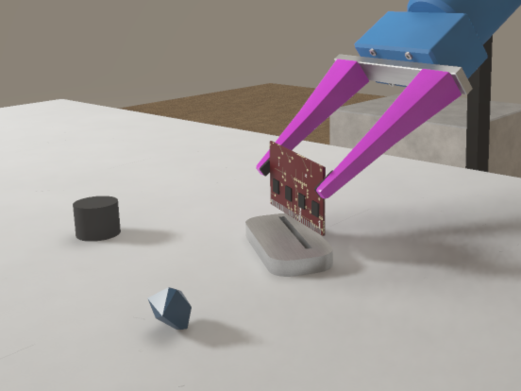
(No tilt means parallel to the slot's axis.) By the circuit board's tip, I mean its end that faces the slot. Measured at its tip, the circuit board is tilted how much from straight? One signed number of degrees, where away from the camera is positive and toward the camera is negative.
+5°
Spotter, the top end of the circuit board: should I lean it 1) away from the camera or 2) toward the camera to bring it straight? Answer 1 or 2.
1
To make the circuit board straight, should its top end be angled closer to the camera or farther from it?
It should be angled farther from the camera.
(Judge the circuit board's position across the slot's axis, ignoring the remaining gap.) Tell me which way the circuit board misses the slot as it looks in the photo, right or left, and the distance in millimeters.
Right, 1.4 millimeters
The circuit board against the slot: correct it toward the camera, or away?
toward the camera
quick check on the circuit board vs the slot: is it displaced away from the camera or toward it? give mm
away from the camera, 4.9 mm
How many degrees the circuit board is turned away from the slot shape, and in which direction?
16° counterclockwise
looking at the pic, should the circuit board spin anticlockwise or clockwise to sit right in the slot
clockwise
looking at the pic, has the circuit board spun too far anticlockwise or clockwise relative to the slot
anticlockwise
